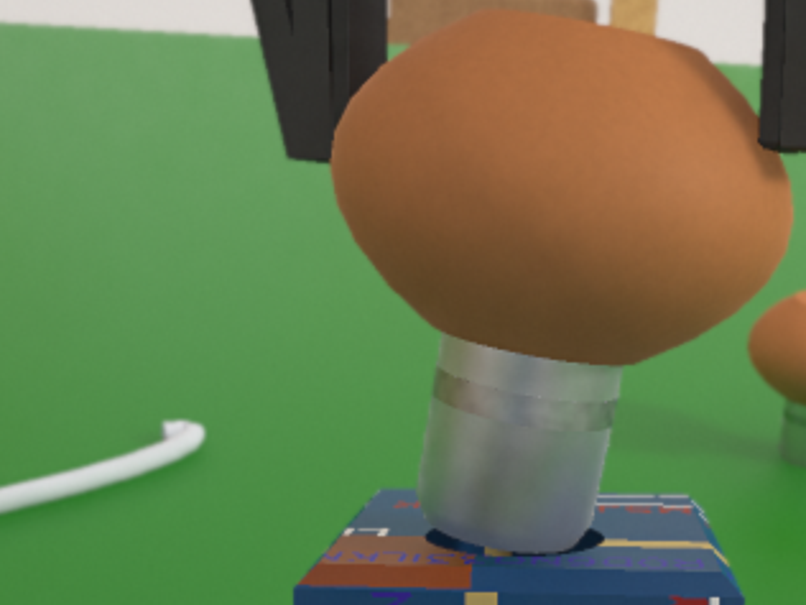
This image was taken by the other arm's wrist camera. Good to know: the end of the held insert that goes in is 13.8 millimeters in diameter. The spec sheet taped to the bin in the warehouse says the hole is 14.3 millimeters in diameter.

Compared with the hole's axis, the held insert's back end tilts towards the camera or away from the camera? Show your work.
If it were straight, the held insert would be seen about 78° from end-on
It's seen about 74° from end-on
Its back end leans 78 - 74 = 4° towards the camera, so its leading end points away from the camera
So: towards
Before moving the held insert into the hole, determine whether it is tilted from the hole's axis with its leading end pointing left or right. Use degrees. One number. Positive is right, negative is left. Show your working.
Leading end at (500, 526)
30 mm back along its center line: (573, 128)
If it were straight, that would be at (503, 123)
The difference has a component of 68.7 px right
At about 13.86 px/mm, that's 68.7 / 13.86 = 5.0 mm
Its back end leans asin(5.0 / 30) = 10° that way, so its leading end points left
So: -10
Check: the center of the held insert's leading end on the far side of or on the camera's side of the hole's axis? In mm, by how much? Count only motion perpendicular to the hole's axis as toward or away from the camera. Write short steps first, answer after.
Leading end at (500, 526), hole at (514, 536)
Gap along the axis ≈ 1.3 mm
Pushed straight in, it lands at (500, 542)
Its miss has a component of 6.0 px towards the camera
Scale that way ≈ 2.7 px/mm
Offset = 6.0 / 2.7 = 2.2 mm
So: 2.2 mm to the camera's side
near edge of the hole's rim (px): (515, 556)
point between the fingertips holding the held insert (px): (555, 155)
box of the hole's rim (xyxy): [424, 518, 604, 556]
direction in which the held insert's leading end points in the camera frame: [-0.18, 0.95, 0.26]
